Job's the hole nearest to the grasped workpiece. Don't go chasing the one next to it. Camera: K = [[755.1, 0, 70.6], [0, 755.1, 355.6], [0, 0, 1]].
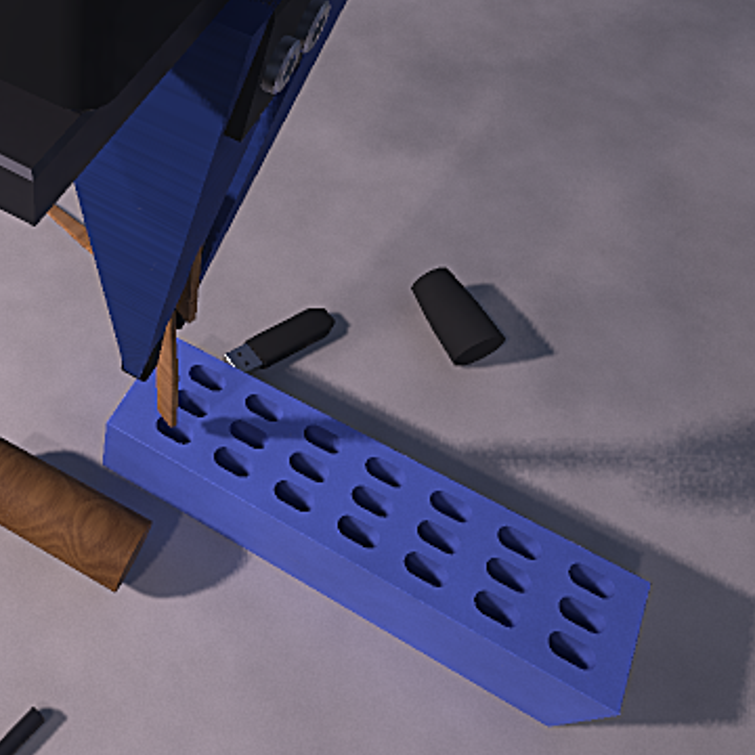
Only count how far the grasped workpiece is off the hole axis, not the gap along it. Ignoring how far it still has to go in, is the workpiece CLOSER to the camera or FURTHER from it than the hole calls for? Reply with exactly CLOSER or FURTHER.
CLOSER
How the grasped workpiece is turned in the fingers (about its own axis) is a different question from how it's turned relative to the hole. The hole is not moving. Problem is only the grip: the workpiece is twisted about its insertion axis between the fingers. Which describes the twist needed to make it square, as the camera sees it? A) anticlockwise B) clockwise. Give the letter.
A
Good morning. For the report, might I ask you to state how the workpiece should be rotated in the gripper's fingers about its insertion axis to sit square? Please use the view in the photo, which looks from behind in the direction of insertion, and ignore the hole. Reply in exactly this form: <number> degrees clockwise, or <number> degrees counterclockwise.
24 degrees counterclockwise
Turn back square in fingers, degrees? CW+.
-24°
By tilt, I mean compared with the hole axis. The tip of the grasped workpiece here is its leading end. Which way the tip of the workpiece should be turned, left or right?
It should be turned to the left.
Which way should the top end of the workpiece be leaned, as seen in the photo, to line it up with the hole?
Right
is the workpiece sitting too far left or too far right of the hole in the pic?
too far left
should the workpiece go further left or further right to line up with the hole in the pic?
further right
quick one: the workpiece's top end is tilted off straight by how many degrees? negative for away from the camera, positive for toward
+11°
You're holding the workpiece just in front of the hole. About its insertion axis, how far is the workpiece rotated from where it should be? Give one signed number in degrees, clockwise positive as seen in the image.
+24°
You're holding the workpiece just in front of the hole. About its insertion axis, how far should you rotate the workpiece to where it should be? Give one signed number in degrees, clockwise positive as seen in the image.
-24°
